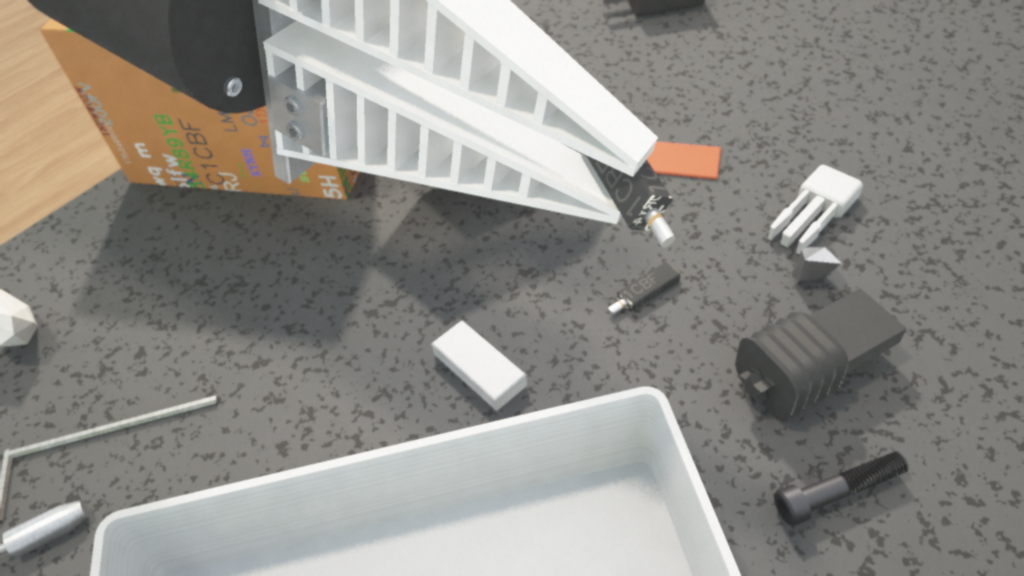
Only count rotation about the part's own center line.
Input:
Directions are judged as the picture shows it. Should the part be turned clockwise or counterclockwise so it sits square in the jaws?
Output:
counterclockwise
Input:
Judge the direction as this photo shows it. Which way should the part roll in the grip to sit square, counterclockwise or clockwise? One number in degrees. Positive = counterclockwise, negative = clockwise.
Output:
+20
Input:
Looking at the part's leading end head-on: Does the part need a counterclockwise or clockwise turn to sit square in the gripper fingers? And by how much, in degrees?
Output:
20° counterclockwise
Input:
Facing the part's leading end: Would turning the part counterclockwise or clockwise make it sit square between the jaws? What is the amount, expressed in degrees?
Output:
20° counterclockwise
